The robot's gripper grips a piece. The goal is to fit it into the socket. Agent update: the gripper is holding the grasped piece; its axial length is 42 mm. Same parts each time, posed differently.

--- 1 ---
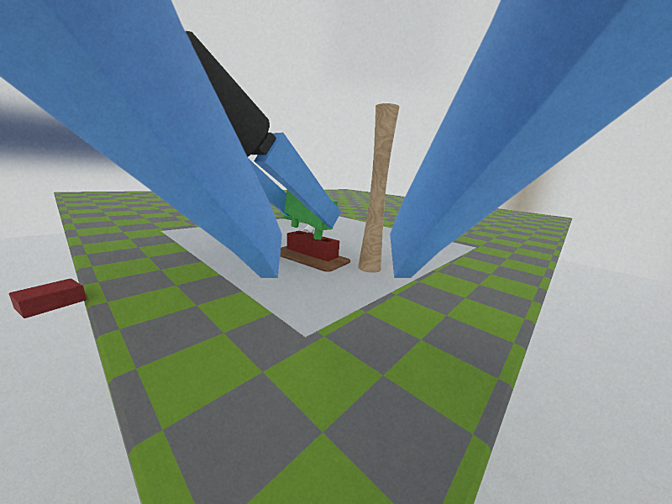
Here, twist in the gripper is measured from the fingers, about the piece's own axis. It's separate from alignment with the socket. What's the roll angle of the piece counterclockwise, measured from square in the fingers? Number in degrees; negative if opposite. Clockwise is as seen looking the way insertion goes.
0

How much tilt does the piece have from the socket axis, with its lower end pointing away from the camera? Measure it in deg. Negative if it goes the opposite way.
5
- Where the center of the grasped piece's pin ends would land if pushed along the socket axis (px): [305, 235]
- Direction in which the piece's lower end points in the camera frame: [-0.19, 0.91, 0.37]

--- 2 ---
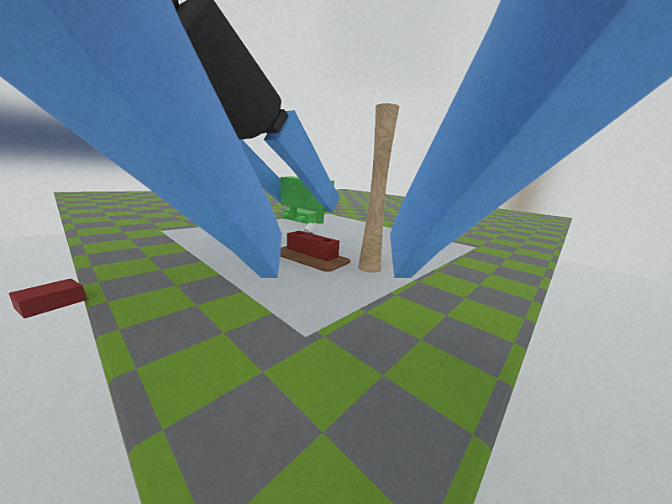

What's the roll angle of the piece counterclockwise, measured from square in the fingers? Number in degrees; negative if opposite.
-3

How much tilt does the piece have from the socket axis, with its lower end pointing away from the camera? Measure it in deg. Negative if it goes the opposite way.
2
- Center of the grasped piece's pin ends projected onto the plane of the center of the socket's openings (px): [305, 235]
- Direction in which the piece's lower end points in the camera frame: [-0.04, 0.94, 0.34]
